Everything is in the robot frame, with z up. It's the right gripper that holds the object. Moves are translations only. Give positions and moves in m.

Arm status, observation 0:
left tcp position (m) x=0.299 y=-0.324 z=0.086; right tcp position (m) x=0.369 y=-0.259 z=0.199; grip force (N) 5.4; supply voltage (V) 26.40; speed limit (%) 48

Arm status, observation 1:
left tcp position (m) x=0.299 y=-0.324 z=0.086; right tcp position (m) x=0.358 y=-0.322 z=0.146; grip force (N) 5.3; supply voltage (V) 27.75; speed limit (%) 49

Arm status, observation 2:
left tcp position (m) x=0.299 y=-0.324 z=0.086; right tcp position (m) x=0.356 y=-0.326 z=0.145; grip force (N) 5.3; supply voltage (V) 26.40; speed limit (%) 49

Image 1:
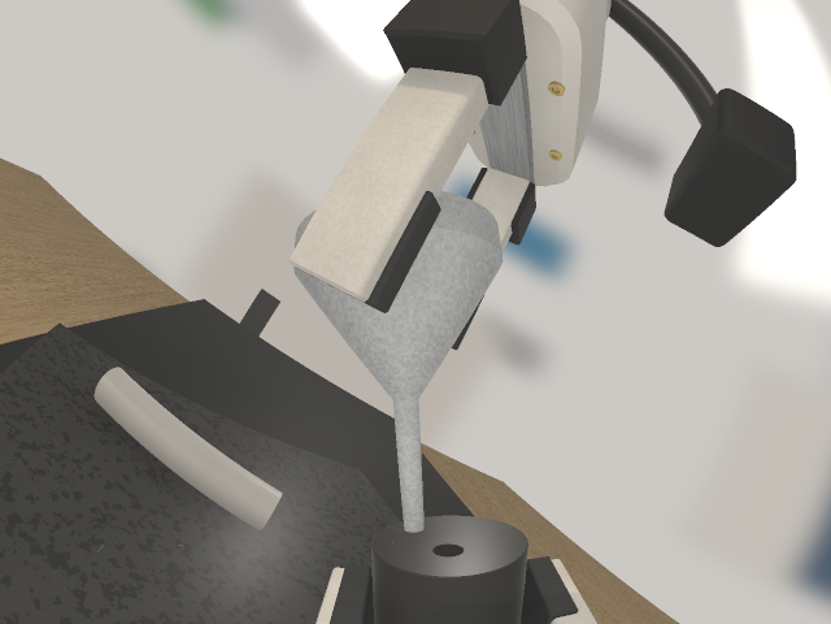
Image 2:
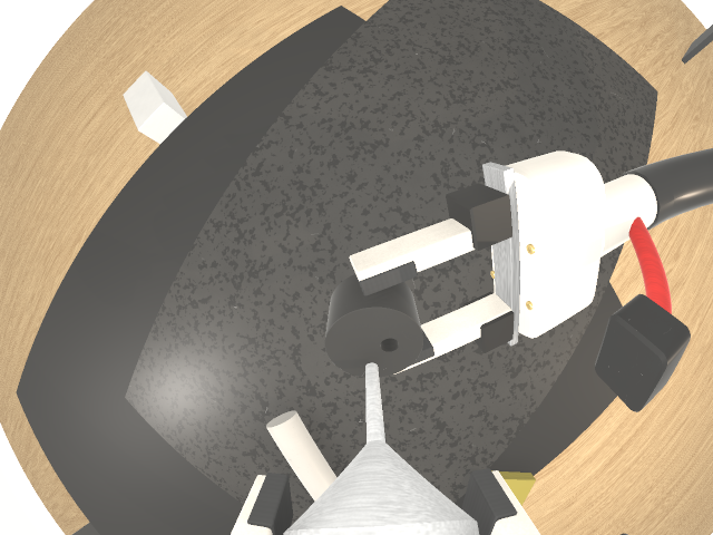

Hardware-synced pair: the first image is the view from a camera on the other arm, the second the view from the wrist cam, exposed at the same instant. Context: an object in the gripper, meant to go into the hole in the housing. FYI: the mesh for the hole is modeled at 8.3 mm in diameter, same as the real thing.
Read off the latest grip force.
5.3 N
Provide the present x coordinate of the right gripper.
0.356 m
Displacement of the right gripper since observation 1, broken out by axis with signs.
x=-0.002 y=-0.004 z=-0.001
